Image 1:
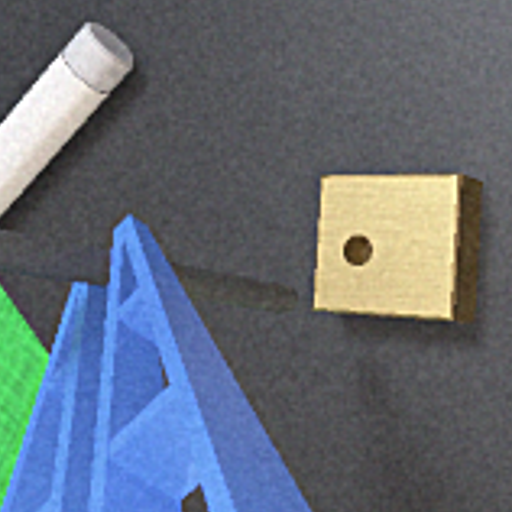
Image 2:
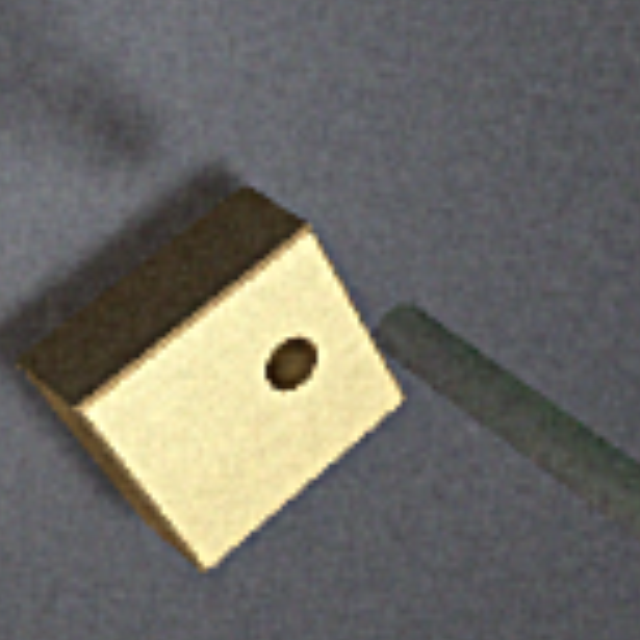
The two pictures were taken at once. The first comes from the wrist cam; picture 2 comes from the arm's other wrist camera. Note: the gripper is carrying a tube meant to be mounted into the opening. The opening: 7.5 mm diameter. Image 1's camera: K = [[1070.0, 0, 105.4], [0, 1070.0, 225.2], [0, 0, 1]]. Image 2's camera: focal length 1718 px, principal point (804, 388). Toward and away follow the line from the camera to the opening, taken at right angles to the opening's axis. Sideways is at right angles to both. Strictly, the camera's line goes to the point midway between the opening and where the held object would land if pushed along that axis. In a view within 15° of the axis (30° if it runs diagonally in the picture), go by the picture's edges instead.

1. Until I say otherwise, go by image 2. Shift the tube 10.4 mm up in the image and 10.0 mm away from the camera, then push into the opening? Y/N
No. That move goes the wrong way. Shift the tube 10.4 mm down in the image and 10.0 mm away from the camera. Then guide it straight in.
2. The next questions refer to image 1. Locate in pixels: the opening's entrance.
(357, 250)
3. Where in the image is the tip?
(285, 298)
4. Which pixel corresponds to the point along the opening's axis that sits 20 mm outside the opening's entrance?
(318, 242)
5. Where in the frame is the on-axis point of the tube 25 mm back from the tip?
(228, 289)
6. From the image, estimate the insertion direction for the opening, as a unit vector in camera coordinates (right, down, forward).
[0.61, 0.11, 0.78]
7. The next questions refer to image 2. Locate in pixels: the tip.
(399, 328)
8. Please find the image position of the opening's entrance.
(291, 364)
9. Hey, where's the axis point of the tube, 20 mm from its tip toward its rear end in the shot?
(512, 410)
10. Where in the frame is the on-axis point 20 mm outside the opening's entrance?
(390, 434)
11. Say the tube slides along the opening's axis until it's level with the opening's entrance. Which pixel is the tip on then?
(291, 258)
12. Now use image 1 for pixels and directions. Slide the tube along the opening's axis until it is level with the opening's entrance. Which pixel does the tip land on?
(328, 303)
